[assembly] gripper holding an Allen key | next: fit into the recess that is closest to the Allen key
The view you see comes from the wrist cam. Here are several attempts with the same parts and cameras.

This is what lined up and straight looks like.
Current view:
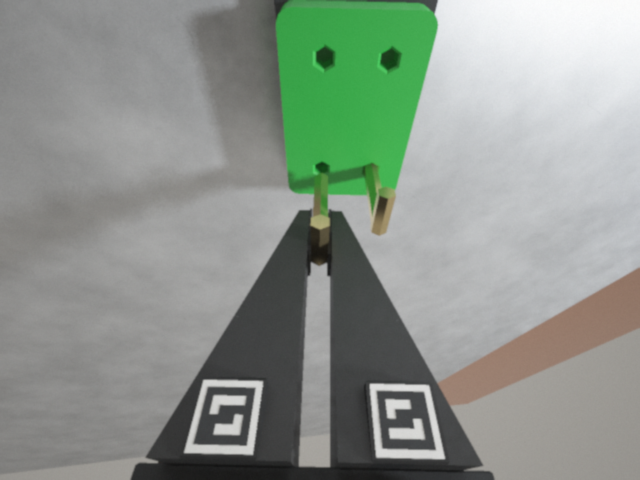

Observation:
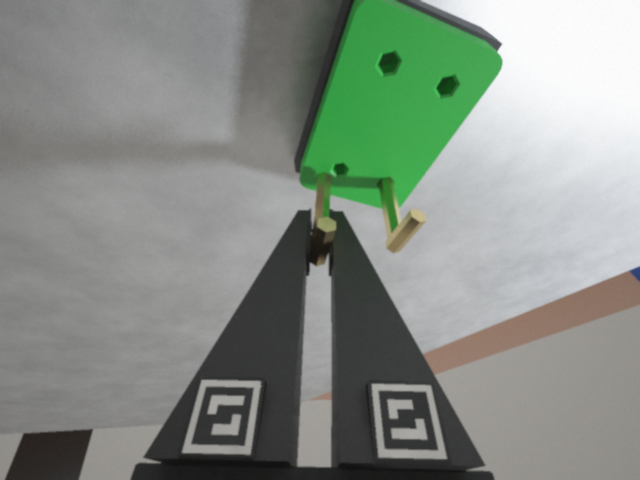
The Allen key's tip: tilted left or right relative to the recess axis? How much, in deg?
2° right

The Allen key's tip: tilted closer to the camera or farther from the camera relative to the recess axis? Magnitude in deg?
0°

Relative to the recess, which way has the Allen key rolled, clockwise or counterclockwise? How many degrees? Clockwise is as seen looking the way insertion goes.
8° counterclockwise
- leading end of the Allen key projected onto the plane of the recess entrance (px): [324, 173]
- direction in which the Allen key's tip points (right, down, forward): [0.06, -0.76, 0.65]

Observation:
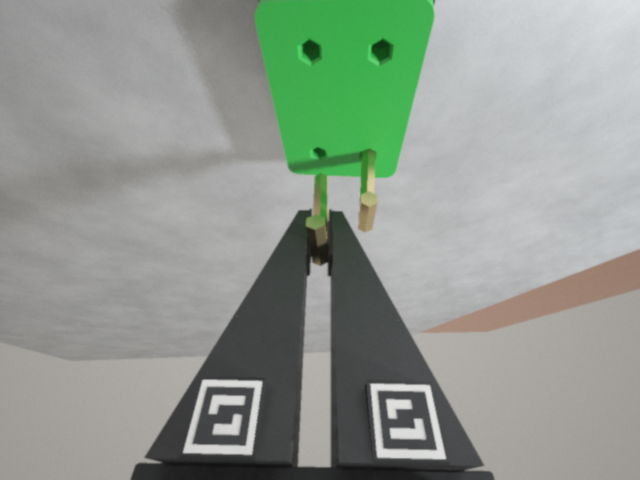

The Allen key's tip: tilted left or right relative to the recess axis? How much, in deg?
3° left

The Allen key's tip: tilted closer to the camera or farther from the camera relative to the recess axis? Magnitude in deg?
15° farther

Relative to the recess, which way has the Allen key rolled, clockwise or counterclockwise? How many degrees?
2° counterclockwise
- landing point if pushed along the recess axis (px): [324, 157]
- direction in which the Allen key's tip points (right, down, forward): [0.02, -0.74, 0.67]

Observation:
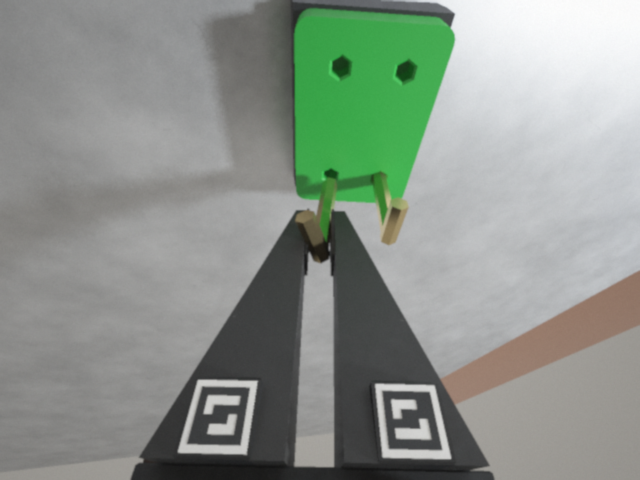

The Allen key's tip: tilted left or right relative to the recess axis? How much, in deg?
5° right

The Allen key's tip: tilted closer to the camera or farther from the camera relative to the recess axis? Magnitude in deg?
5° farther

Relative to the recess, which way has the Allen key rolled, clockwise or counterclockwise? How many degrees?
21° counterclockwise
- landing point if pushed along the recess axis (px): [330, 176]
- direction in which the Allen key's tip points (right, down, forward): [0.11, -0.68, 0.73]

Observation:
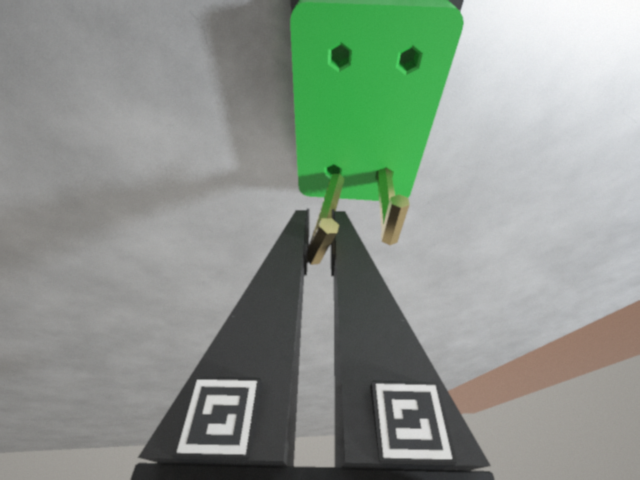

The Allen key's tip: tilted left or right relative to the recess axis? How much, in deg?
8° right

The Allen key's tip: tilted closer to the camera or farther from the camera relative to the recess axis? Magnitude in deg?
1° closer

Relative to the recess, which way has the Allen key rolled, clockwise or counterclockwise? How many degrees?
17° clockwise
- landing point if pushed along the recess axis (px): [337, 175]
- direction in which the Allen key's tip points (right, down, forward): [0.21, -0.73, 0.65]

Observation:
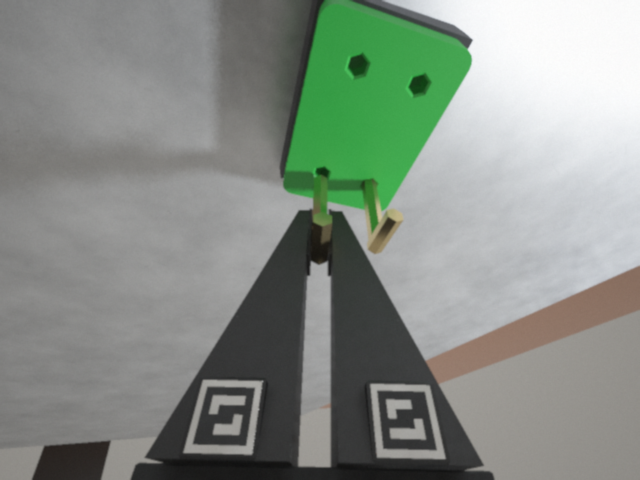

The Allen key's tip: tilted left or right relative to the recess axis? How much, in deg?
1° left

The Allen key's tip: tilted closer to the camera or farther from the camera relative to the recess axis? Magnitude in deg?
3° farther

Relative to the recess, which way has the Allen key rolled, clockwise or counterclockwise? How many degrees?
11° counterclockwise
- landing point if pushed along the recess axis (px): [320, 177]
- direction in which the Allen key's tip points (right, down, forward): [0.01, -0.71, 0.70]

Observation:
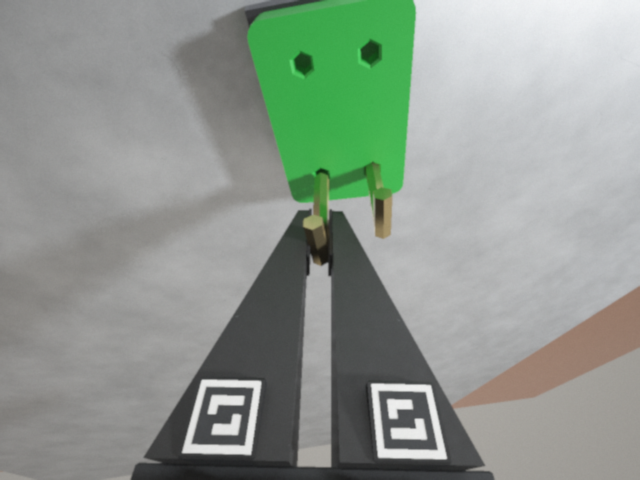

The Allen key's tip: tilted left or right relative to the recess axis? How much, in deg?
0°

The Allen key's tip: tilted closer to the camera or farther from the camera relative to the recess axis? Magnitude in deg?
0°

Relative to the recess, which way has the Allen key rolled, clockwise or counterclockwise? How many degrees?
0°
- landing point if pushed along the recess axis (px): [321, 175]
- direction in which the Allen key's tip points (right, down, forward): [0.02, -0.74, 0.67]

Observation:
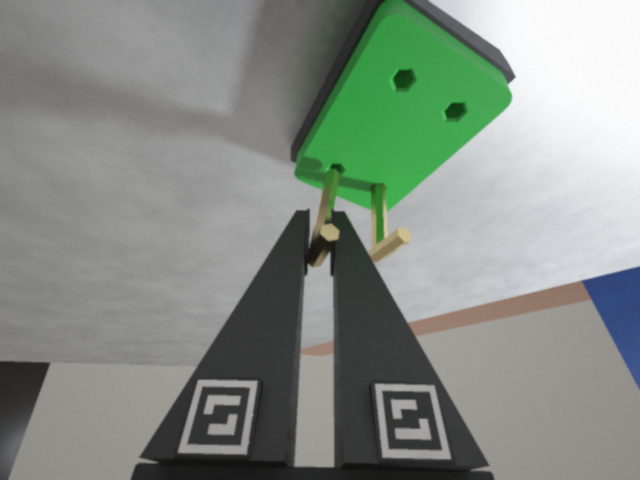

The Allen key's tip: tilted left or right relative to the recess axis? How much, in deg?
4° right

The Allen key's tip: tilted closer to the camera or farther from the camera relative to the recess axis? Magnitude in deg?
2° farther

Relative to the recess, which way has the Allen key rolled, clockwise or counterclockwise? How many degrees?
10° counterclockwise
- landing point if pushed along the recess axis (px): [333, 168]
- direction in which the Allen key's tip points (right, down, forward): [0.16, -0.80, 0.58]
